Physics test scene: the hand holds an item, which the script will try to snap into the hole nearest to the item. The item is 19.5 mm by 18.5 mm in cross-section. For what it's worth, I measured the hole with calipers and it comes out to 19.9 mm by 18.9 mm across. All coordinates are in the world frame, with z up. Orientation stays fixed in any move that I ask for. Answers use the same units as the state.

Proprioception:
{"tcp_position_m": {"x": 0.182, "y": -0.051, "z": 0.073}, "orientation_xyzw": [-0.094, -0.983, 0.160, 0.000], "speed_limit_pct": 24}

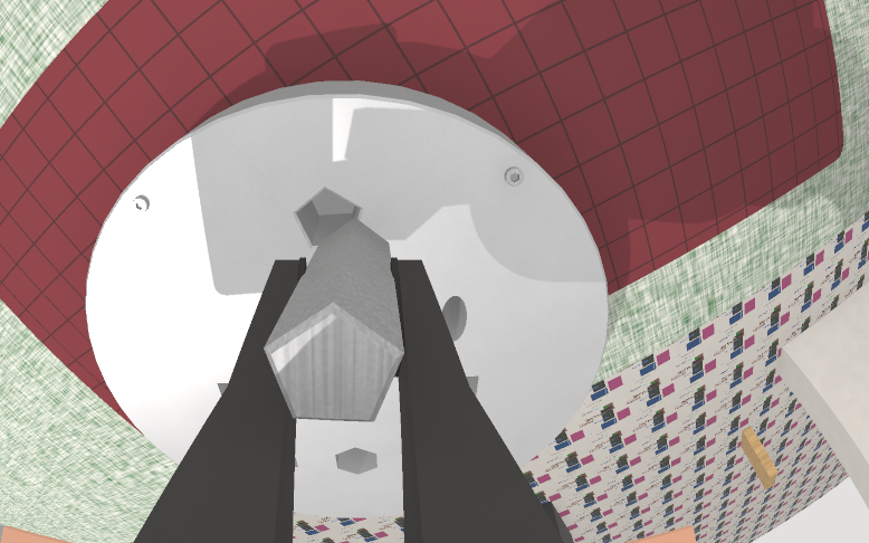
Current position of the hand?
{"x": 0.182, "y": -0.051, "z": 0.073}
